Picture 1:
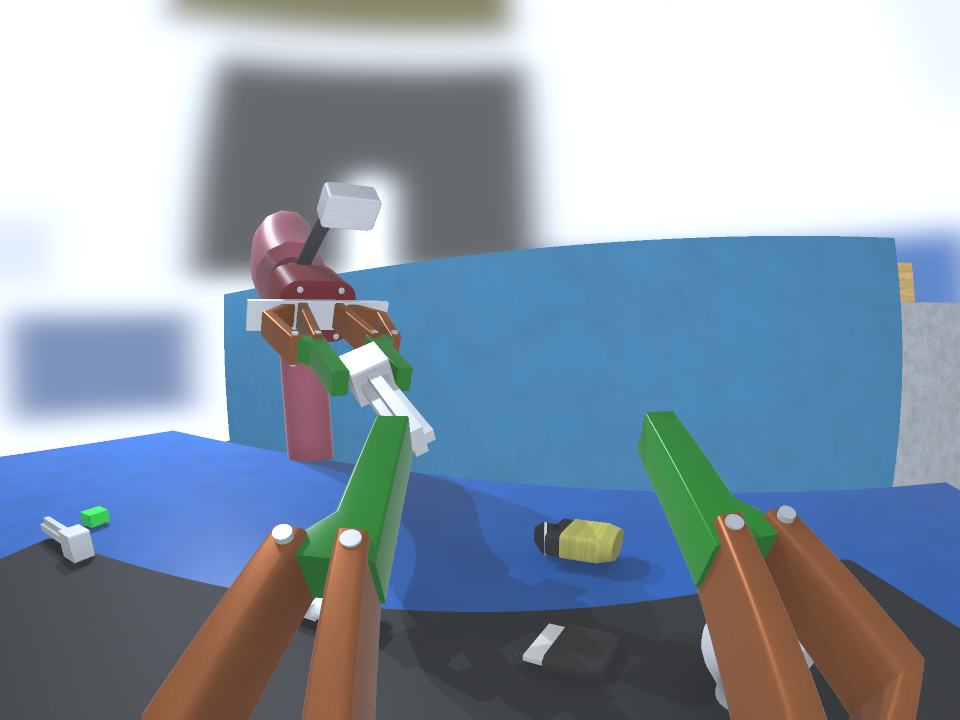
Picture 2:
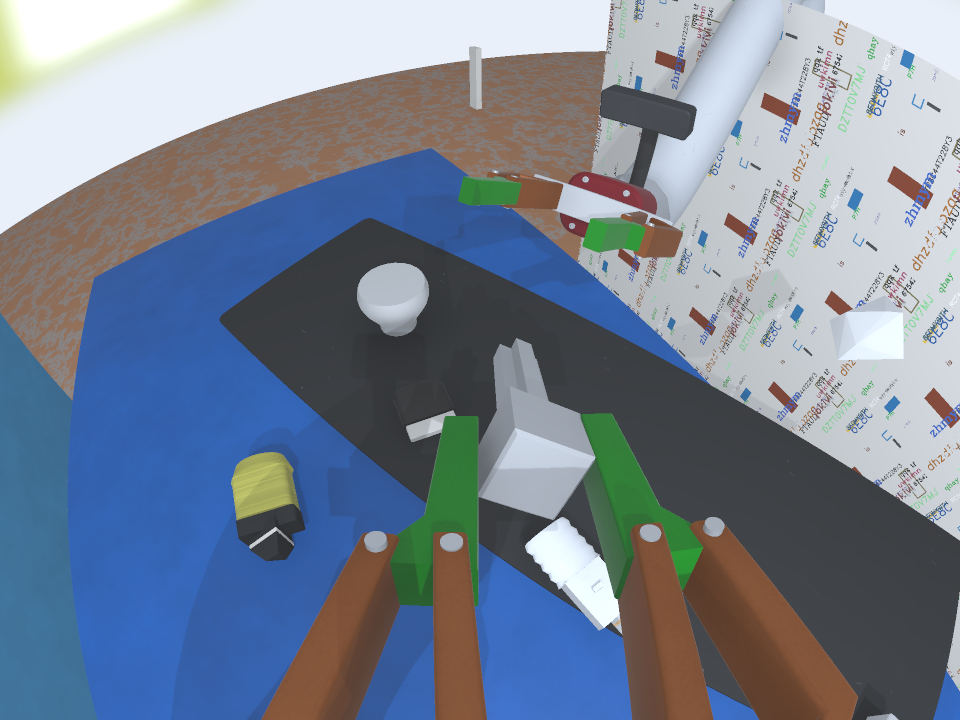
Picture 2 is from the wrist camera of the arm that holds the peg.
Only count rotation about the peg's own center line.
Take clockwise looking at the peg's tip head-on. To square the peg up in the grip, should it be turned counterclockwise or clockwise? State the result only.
Clockwise
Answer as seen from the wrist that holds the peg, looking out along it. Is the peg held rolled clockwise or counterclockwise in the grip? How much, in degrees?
Clockwise, 24°
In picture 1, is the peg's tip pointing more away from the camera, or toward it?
Toward
